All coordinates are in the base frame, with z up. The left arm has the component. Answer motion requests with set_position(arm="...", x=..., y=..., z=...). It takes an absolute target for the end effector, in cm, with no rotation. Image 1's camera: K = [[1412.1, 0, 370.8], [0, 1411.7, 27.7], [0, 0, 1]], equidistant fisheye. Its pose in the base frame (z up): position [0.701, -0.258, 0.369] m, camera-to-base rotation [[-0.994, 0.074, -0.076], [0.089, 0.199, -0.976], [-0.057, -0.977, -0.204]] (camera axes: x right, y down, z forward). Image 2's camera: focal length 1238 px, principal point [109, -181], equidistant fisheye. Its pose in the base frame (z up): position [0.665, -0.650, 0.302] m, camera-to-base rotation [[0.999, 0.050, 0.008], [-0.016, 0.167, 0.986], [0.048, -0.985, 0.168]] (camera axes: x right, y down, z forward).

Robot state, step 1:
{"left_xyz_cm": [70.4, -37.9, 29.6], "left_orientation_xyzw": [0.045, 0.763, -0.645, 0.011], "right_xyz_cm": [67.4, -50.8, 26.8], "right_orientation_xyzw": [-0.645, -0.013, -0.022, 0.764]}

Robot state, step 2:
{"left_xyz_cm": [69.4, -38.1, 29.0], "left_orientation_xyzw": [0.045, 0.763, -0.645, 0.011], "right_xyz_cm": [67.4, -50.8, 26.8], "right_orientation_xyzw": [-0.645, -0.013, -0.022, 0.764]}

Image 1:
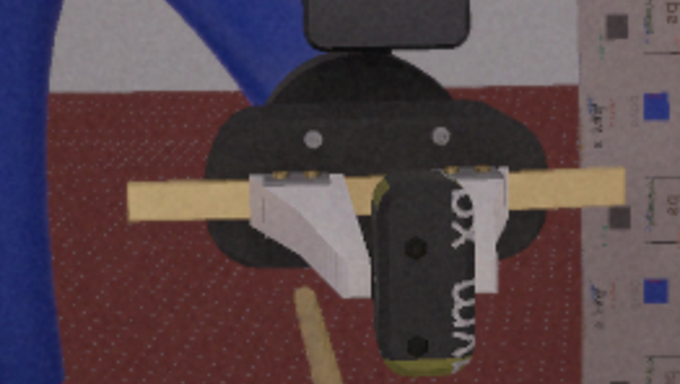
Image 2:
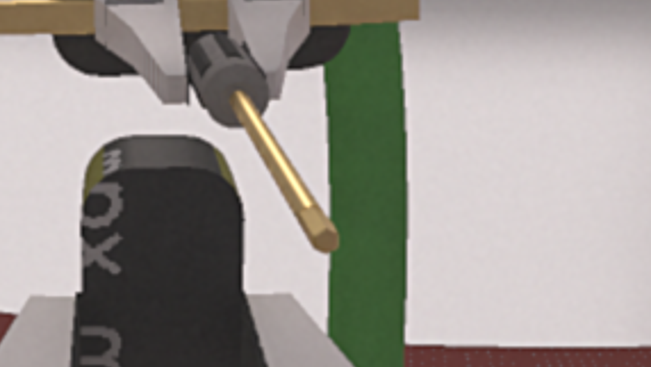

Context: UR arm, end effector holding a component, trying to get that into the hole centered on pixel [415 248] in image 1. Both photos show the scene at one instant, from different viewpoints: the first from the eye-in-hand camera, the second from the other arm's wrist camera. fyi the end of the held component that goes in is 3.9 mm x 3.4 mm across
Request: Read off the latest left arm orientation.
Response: [0.045, 0.763, -0.645, 0.011]

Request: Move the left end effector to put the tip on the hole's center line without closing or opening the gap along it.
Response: set_position(arm="left", x=67.3, y=-38.2, z=29.5)

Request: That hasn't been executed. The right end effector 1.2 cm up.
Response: set_position(arm="right", x=67.4, y=-50.8, z=28.0)
